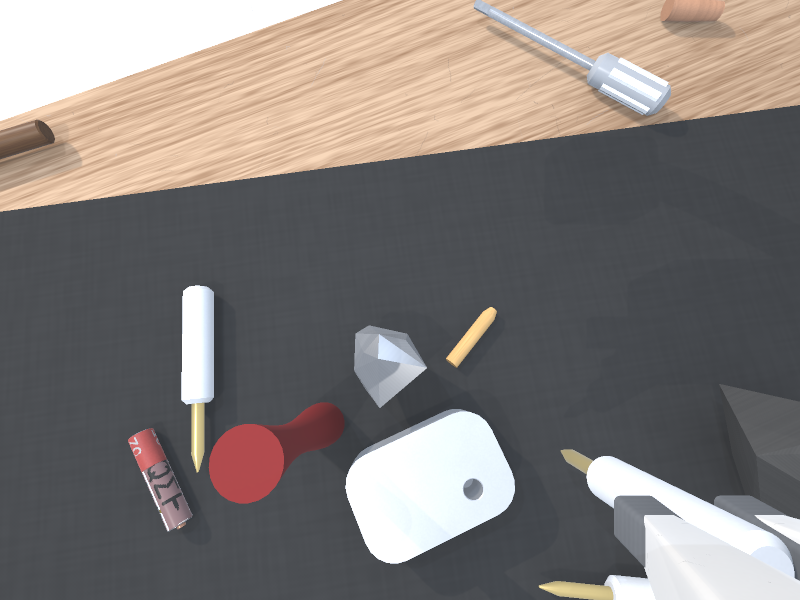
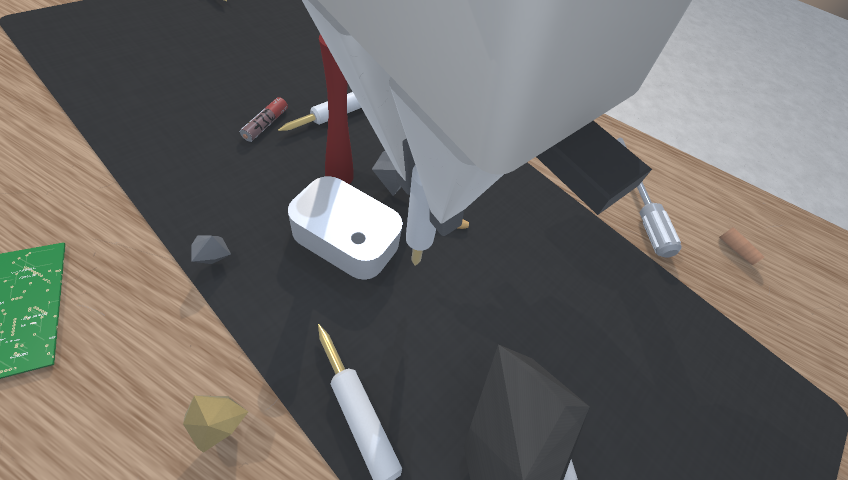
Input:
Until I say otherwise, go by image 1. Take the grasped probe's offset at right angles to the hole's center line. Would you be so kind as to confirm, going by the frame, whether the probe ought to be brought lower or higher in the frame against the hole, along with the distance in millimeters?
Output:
Lower, 15.7 mm
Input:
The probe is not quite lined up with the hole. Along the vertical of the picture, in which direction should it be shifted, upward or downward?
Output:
Downward
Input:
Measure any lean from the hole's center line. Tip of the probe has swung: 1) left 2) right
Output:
1
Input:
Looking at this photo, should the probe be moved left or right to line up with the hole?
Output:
It should be moved left.
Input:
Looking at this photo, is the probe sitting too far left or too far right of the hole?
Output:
It's sitting too far right.
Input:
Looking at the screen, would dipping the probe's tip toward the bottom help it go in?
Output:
Yes
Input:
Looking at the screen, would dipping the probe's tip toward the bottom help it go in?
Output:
Yes
